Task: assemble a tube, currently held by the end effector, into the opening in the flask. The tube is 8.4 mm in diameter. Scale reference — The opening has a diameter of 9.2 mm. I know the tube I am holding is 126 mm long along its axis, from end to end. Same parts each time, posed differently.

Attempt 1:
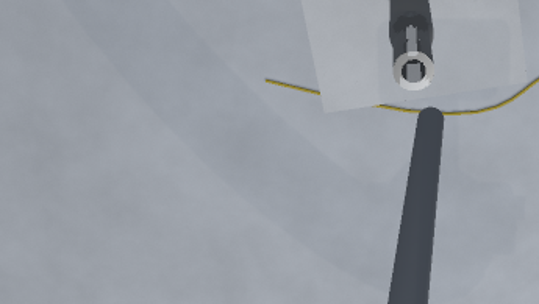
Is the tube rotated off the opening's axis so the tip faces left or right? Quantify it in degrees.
5° right

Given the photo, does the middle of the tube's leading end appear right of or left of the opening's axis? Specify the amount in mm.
4.5 mm right

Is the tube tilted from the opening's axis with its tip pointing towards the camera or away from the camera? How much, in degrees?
3° towards
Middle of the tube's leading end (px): [430, 119]

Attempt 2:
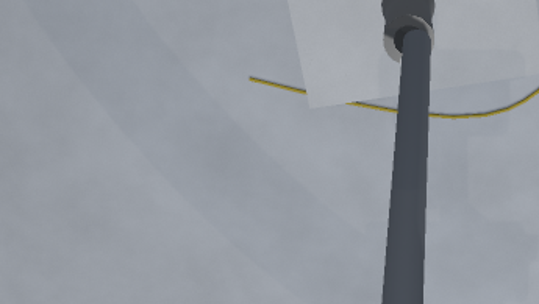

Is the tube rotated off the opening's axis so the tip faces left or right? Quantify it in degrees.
2° right

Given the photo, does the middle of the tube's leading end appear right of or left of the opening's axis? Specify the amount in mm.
2.5 mm right

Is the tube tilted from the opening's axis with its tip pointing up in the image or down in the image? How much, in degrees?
19° up

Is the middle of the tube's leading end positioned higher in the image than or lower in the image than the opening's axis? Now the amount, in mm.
0.4 mm higher
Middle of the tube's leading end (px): [417, 41]

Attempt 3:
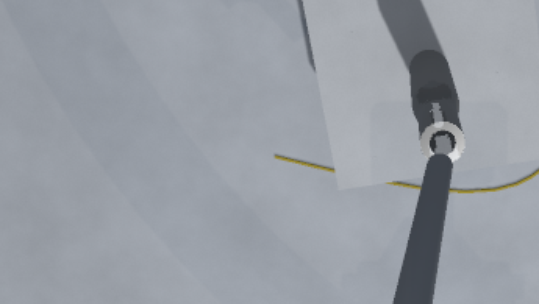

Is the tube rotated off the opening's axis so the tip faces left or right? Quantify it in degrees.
7° right

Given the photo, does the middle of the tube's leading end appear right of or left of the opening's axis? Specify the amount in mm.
2.2 mm left

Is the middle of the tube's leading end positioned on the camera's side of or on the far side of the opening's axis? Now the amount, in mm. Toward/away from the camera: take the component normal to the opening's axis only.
0.5 mm to the far side
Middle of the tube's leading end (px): [439, 165]

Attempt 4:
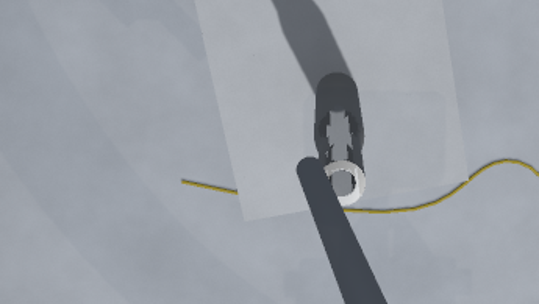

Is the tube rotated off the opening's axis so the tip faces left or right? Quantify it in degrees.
9° left

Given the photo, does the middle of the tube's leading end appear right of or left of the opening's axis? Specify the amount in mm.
10.4 mm left

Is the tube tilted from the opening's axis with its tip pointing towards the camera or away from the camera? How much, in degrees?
0°

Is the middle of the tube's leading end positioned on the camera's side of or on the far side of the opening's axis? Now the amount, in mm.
5.5 mm to the camera's side
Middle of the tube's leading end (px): [309, 169]
